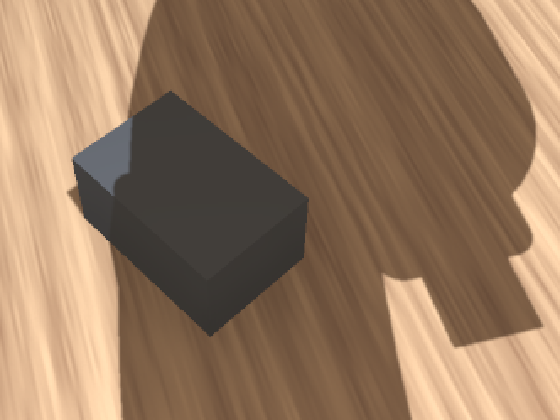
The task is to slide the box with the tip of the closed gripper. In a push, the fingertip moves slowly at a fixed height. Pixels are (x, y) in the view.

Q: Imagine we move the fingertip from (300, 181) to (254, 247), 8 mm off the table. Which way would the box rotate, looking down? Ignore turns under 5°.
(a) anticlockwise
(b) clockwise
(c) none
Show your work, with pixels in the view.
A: In the view, it goes mostly down.
The center of mass is at (189, 208). Projected to the push's height, it's at (190, 223).
The push's line passes right of the center of mass.
Pushing down, right of the center of mass, turns it clockwise.
Answer: b
